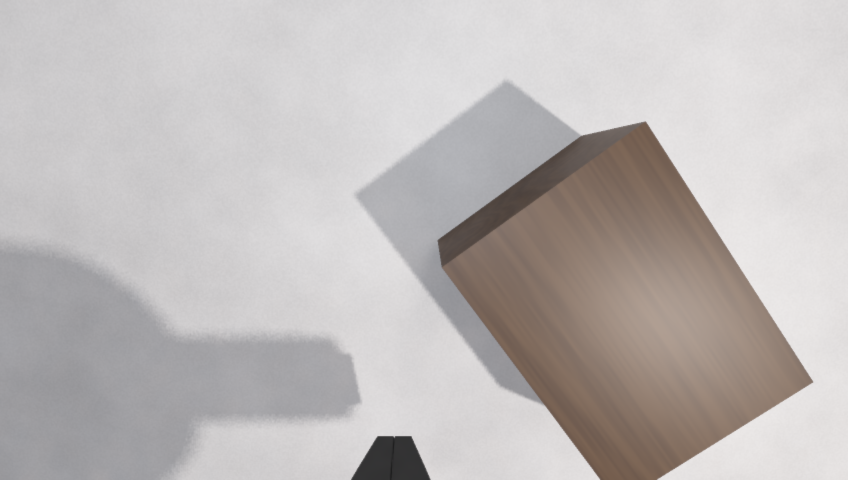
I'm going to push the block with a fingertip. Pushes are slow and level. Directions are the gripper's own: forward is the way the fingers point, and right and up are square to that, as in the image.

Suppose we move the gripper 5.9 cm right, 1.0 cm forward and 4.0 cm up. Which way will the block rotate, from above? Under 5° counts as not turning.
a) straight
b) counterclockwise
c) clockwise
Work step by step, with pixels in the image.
The push goes from (395, 454) to (600, 320).
In the image, it goes mostly right.
The center of mass is at (597, 300). Projected to the push's height, it's at (610, 310).
The push's line passes through the center of mass.
Pushing right, through the center of mass, slides it with almost no turn.
Answer: a

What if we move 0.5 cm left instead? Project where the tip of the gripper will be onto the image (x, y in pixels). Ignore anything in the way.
(378, 454)

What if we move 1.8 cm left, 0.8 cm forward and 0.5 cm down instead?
(342, 445)
